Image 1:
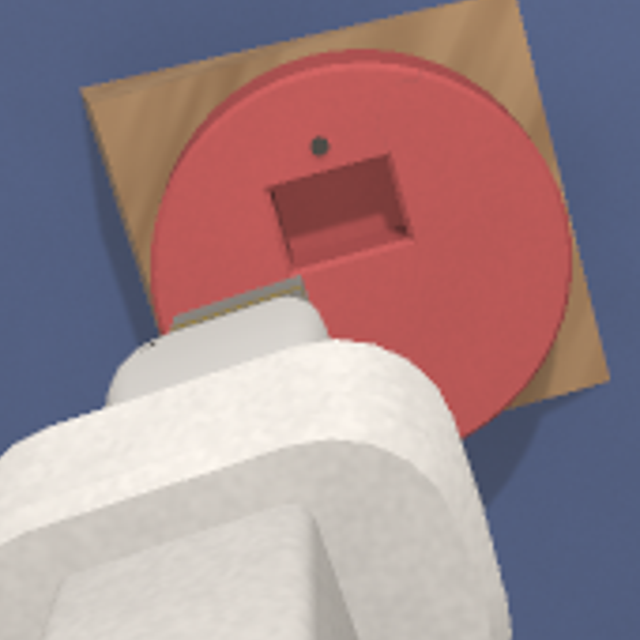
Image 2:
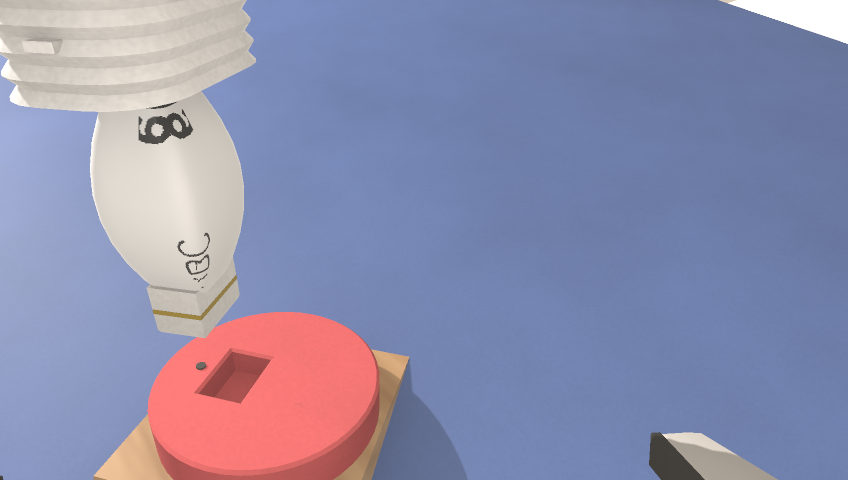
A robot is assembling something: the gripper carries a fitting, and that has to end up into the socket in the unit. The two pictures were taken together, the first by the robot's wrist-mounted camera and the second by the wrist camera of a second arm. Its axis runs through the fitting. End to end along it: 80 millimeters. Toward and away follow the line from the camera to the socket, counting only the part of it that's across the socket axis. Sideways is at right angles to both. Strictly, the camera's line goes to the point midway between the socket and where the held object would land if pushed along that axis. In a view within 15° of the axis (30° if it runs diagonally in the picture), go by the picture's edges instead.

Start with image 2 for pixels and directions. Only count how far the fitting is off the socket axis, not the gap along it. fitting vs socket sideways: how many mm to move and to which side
4.2 mm, right

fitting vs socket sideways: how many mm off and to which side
4.2 mm, left

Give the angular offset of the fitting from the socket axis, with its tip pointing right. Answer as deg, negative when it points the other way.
2

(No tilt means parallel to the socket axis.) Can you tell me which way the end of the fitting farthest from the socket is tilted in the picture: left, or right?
Left

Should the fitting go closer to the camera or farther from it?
Farther

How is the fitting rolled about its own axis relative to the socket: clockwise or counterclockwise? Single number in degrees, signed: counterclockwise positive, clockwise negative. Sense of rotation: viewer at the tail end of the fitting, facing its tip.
3

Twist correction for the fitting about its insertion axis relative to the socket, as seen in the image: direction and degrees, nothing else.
clockwise 3°
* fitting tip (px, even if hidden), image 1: (252,334)
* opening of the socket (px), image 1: (339,215)
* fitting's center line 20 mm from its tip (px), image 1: (244,418)
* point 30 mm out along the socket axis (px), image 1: (352,312)
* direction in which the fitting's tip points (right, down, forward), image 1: [-0.08, -0.20, 0.98]
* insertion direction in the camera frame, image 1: [-0.09, -0.23, 0.97]
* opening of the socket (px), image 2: (235,374)
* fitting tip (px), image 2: (201,314)
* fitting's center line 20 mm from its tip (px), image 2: (178,210)
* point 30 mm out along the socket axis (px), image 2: (216,249)
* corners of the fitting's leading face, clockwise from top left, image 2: (197,292), (238,297), (205,338), (161,331)
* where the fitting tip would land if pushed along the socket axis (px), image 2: (219,410)
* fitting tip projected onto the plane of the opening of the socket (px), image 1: (257,257)
